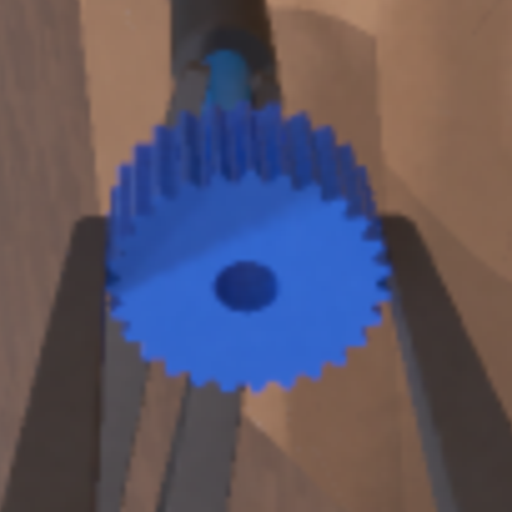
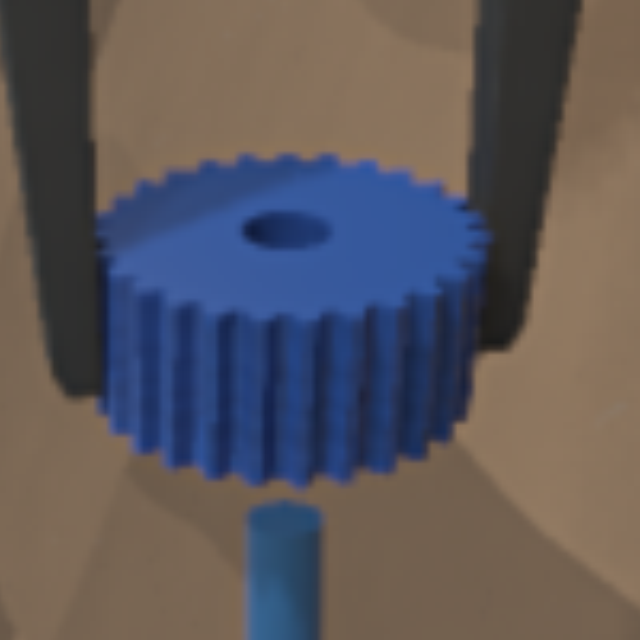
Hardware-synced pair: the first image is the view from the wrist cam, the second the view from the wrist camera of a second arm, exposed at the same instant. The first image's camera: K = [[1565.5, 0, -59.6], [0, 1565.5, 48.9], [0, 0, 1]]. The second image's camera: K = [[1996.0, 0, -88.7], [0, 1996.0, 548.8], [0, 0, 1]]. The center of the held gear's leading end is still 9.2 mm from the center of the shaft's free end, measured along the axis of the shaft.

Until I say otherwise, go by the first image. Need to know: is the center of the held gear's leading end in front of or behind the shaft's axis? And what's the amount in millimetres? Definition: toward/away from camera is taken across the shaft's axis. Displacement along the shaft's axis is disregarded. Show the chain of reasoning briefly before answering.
The first image: leading end at [239, 210], shaft at [235, 180]
The second image: leading end at [280, 389], shaft at [284, 518]
Let g be the gap along the axis, d the offset away from the first image's camera, and s the offset to the right in the first image
s ≈ 0.2 mm
In the first image it looks 3.0 mm out along the axis: 0.48 g + 0.88 d = 3.0
In the second image it looks 8.9 mm out along the axis: 0.89 g - 0.43 d + 0.15 s = 8.9
Solving: g = 9.2 mm, d = -1.6 mm
Answer: 1.6 mm in front
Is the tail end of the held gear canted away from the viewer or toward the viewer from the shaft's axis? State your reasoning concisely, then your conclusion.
Leading end at [239, 210]
10 mm back along its center line: [245, 273]
If it were straight, that would be at [245, 263]
The difference has a component of 9.9 px away from the viewer
At about 9.28 px/mm, that's 9.9 / 9.28 = 1.1 mm
Its tail end leans asin(1.1 / 10) = 6° that way, so its leading end points toward the viewer
Answer: away
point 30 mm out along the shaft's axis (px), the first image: [251, 345]
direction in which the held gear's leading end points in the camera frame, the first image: [0.11, -0.50, 0.86]
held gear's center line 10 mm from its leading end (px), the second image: [285, 258]
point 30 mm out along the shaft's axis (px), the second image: [288, 99]
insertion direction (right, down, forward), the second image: [0.08, 0.88, 0.47]
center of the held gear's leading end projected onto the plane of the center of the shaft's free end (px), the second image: [279, 508]
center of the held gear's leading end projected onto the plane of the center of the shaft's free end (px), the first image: [235, 166]
